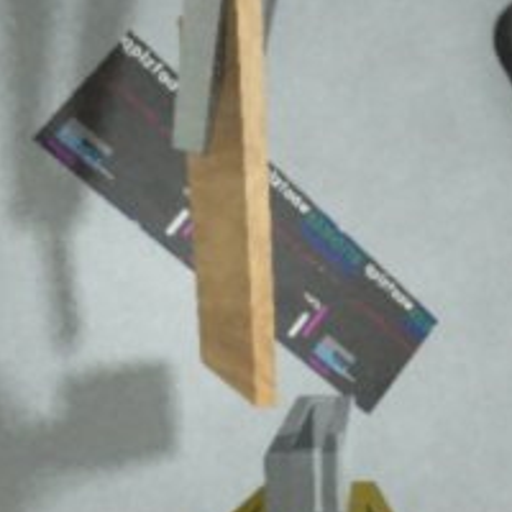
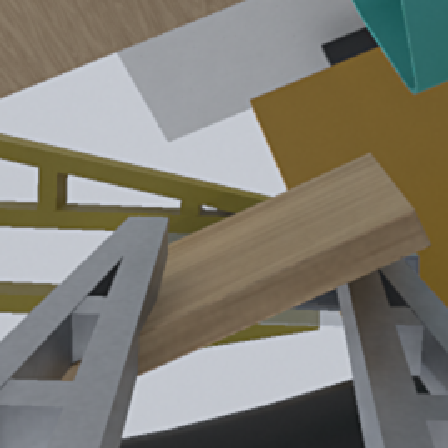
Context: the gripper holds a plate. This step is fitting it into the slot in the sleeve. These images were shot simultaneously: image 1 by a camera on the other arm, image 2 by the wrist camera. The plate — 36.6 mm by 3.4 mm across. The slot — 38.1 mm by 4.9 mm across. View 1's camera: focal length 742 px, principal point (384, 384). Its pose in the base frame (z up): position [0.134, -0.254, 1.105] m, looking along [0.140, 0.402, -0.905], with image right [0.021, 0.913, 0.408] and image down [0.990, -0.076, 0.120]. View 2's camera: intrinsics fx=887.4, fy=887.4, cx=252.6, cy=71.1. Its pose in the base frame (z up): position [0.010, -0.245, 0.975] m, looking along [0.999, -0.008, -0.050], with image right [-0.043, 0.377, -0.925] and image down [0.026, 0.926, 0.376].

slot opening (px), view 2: (282, 289)
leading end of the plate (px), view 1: (234, 382)
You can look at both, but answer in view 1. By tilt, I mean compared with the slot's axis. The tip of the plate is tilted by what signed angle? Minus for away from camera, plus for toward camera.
-4°
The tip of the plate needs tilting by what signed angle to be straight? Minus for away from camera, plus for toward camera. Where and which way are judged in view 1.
+4°
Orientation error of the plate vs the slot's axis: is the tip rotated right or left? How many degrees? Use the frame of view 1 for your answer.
right, 1°
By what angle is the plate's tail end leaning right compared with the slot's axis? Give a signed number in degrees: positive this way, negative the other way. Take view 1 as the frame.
-1
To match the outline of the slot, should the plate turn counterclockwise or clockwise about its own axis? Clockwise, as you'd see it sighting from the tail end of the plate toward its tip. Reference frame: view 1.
clockwise
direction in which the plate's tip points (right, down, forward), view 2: [0.07, 0.01, 1.00]
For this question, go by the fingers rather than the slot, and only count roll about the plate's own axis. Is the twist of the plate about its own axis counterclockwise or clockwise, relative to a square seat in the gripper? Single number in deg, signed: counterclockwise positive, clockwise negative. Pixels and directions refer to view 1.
27
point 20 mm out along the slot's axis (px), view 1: (314, 311)
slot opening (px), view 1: (316, 419)
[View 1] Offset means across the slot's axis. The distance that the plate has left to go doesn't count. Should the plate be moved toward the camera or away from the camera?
away from the camera
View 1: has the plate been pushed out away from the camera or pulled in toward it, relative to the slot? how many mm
pulled in toward the camera, 0.7 mm
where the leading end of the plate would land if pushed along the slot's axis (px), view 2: (269, 203)
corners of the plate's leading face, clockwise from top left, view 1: (200, 363), (217, 361), (277, 406), (256, 409)
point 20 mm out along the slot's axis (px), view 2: (287, 321)
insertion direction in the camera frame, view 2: [0.00, 0.01, 1.00]
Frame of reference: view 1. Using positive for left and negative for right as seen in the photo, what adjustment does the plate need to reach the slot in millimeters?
-14.5 mm
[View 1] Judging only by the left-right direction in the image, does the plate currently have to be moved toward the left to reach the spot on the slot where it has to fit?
No
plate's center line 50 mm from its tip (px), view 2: (245, 279)
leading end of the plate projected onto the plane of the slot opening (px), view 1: (236, 423)
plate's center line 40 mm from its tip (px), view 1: (221, 148)
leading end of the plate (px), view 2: (269, 210)
